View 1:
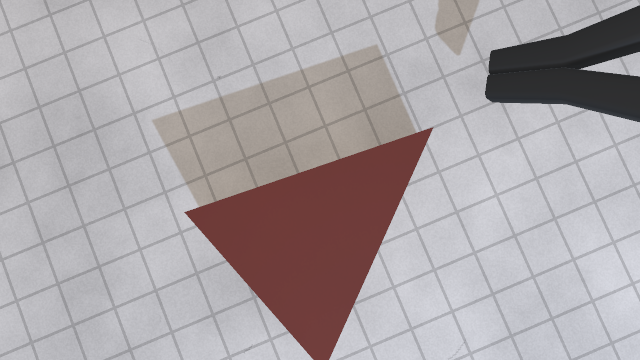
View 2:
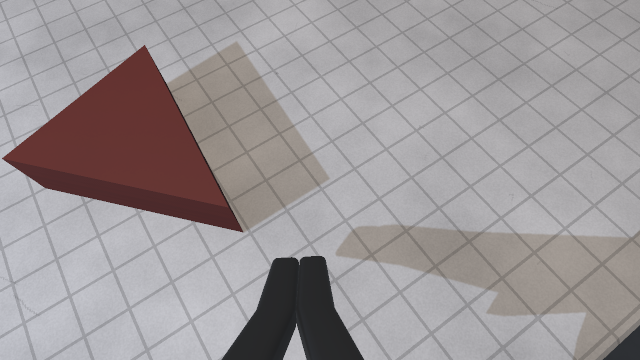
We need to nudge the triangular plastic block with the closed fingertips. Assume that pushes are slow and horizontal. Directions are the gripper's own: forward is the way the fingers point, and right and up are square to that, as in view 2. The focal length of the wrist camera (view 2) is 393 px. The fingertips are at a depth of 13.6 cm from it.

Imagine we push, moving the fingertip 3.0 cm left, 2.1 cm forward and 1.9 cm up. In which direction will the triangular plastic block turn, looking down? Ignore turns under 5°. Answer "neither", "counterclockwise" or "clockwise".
neither

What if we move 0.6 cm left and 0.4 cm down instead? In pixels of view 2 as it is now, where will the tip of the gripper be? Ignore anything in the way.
(283, 278)

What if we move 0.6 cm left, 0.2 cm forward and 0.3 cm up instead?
(283, 258)

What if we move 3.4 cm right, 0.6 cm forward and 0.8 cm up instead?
(395, 235)

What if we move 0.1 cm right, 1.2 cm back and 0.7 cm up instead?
(298, 270)

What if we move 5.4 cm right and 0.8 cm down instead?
(454, 280)
